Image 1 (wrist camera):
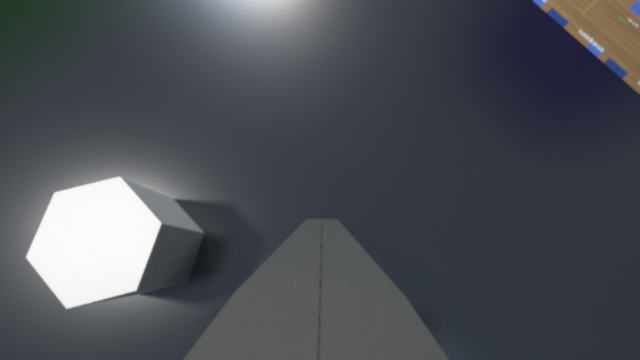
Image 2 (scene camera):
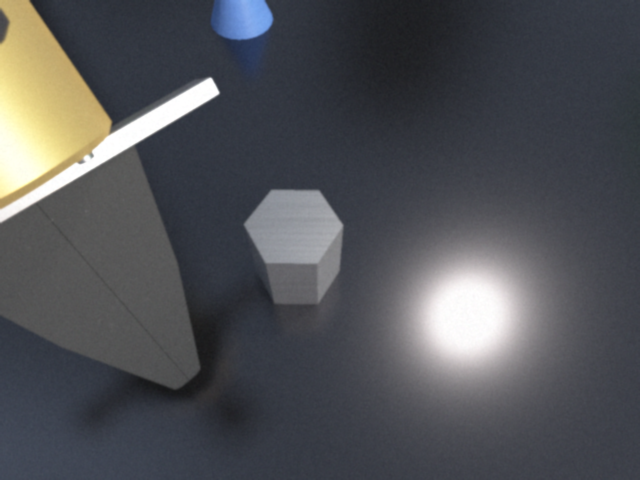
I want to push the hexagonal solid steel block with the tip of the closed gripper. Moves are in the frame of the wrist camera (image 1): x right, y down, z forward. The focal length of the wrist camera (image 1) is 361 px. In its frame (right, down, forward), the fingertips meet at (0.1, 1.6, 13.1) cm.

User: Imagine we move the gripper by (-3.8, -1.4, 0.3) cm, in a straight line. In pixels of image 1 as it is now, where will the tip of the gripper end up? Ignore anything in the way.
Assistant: (218, 186)

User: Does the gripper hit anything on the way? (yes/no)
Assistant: yes
